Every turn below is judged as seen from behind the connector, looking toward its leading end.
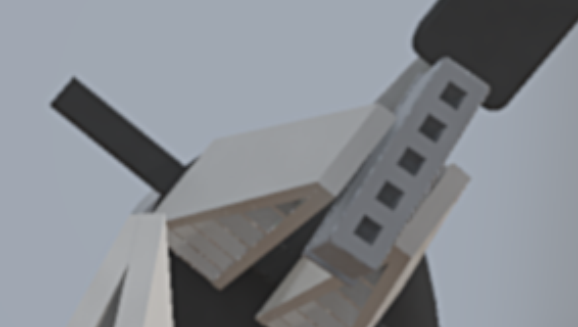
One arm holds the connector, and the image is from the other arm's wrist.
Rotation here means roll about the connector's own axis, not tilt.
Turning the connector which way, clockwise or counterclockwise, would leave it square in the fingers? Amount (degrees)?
counterclockwise, 4.8 deg
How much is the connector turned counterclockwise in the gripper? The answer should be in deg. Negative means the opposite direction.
-4.8
